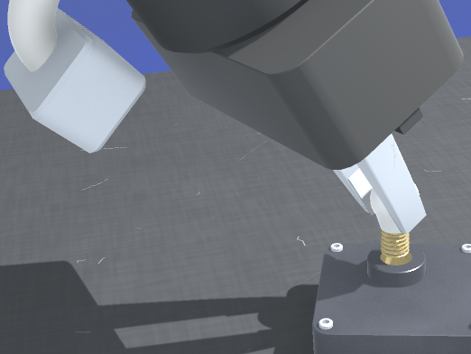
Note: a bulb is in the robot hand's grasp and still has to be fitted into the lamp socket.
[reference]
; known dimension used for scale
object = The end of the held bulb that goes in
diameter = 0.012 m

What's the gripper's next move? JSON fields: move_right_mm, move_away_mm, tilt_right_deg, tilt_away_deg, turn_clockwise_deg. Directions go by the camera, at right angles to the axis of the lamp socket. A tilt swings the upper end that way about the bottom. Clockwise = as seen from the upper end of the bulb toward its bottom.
{"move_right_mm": 0.5, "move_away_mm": 0.4, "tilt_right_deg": 0, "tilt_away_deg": 0, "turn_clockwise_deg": 0}
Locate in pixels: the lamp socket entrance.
[396, 257]
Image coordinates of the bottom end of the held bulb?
[395, 251]
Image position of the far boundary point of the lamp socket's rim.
[396, 248]
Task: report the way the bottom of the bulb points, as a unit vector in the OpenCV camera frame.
[0.03, 0.89, 0.46]
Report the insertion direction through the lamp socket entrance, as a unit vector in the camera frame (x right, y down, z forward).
[0.02, 0.89, 0.46]
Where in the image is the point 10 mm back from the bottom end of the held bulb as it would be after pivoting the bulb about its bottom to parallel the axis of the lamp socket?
[395, 230]
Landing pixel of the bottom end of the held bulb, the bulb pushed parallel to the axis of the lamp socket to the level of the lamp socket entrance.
[395, 257]
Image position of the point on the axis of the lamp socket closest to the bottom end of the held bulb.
[396, 251]
